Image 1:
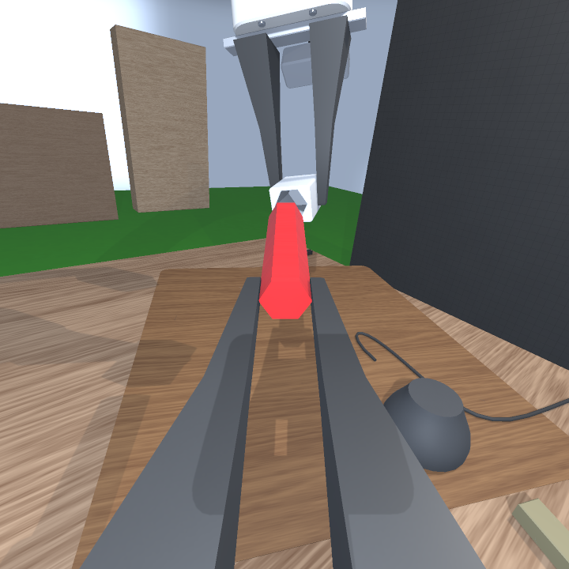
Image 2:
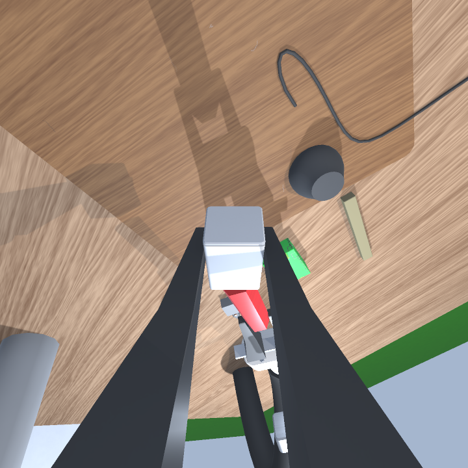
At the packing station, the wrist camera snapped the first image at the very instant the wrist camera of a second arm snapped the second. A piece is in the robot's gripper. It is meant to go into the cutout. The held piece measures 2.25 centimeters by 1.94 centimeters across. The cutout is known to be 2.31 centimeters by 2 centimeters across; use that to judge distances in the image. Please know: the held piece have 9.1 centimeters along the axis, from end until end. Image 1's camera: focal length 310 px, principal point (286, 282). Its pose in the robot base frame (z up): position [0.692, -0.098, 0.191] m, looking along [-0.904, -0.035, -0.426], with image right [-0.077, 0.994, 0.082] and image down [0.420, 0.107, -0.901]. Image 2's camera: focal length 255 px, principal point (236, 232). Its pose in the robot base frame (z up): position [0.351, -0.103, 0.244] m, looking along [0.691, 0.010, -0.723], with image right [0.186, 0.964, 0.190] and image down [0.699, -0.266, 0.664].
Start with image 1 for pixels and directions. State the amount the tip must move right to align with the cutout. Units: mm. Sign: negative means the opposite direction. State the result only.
-1
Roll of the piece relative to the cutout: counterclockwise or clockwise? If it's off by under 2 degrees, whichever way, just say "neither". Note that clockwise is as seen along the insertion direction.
Clockwise
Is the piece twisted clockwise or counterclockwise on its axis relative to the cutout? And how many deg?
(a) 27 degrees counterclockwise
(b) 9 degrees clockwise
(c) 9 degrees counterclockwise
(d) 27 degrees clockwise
b
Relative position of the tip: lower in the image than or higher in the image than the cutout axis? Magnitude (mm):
Lower, 4 mm
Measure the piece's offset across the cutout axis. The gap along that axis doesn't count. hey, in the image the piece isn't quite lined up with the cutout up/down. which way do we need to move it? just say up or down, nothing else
up
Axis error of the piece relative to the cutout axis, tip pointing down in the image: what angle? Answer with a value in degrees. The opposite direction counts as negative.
-5
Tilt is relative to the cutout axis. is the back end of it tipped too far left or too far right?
right
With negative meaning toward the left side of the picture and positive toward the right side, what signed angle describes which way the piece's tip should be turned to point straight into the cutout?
+14°
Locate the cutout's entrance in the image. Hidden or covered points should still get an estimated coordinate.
(290, 205)
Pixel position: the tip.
(285, 217)
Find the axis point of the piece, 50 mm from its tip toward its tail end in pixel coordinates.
(285, 253)
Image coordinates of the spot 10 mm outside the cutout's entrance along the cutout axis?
(287, 209)
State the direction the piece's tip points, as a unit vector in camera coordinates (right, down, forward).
[0.00, -0.56, 0.83]
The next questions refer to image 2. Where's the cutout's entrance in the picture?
(234, 271)
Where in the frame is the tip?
(235, 280)
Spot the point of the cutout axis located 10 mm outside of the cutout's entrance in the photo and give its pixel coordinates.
(234, 280)
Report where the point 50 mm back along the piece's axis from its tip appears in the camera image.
(250, 305)
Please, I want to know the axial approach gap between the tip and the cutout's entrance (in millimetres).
16 mm
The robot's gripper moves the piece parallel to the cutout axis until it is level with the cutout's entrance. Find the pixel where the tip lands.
(235, 266)
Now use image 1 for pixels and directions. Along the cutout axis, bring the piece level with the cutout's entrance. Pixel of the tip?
(291, 210)
